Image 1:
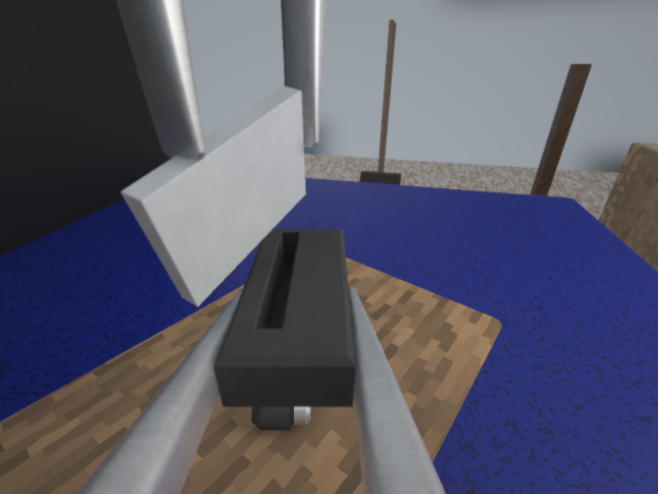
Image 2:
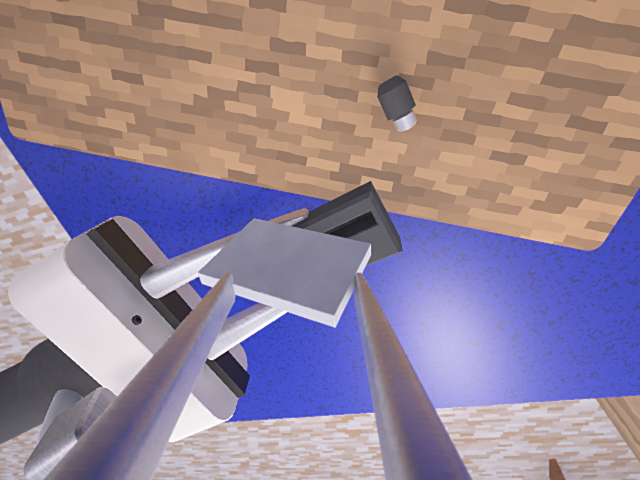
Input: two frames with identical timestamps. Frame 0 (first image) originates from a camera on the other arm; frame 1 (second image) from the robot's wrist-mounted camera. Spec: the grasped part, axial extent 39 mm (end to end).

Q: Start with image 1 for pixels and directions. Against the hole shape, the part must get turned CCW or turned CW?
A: CCW
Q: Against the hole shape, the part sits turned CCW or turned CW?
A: CW
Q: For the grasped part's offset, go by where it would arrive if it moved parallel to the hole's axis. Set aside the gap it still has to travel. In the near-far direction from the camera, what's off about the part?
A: It's too far from the camera.
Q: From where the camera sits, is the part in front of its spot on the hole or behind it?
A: behind
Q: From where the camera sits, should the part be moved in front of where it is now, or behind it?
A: in front
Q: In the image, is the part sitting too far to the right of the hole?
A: No
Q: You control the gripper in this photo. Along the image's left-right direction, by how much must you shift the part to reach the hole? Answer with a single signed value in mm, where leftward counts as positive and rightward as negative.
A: -8.6 mm
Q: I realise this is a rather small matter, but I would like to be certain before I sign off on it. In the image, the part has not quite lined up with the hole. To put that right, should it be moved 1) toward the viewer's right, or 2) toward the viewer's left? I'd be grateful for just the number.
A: 1
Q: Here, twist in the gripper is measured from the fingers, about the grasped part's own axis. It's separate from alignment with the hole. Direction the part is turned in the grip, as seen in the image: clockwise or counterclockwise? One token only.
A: counterclockwise
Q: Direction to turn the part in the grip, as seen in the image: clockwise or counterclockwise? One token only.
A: clockwise
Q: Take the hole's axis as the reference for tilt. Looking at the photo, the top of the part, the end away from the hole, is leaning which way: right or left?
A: left
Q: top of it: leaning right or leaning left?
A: left
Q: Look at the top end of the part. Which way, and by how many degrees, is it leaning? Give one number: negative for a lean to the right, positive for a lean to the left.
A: +3°
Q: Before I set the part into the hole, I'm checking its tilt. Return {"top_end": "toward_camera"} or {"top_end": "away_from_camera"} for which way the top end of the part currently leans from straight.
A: {"top_end": "toward_camera"}
